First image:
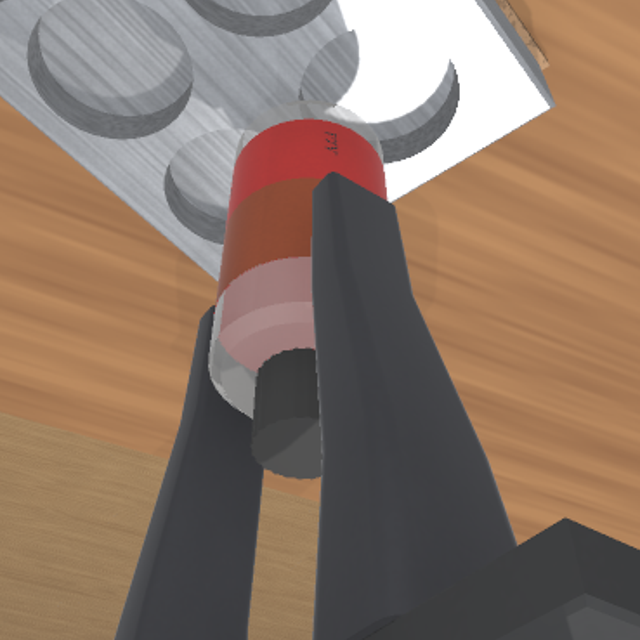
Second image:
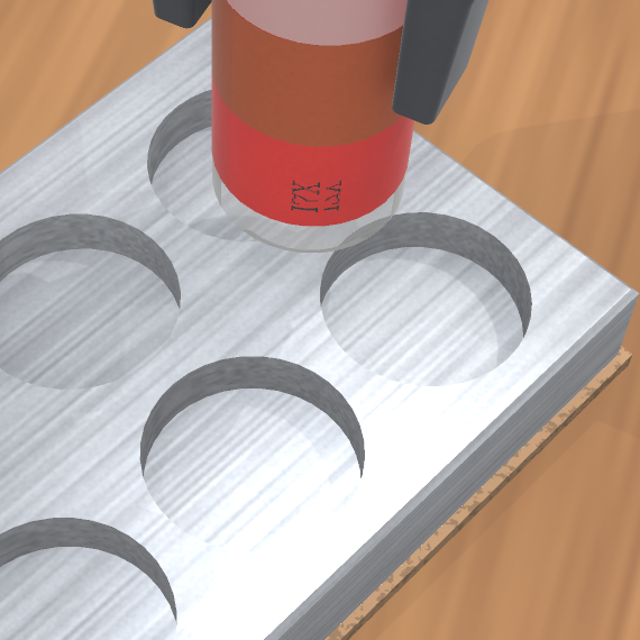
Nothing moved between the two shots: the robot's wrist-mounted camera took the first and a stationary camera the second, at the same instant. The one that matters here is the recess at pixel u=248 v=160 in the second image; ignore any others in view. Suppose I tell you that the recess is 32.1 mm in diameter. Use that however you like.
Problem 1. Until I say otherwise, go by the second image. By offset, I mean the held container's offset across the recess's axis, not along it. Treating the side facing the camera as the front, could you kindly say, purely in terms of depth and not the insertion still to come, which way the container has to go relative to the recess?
Toward the back
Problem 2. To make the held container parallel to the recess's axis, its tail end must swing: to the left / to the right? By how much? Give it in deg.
1° left
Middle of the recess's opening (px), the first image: [379, 98]
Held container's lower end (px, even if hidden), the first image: [309, 157]
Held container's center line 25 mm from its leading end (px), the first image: [307, 241]
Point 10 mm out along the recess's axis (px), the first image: [382, 126]
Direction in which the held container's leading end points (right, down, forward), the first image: [0.01, -0.66, 0.75]
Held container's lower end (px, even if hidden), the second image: [307, 183]
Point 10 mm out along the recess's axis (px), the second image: [248, 118]
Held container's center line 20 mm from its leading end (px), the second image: [314, 92]
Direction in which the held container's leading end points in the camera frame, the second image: [-0.04, 0.50, 0.86]
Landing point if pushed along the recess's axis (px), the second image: [305, 225]
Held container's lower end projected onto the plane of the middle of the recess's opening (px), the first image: [309, 128]
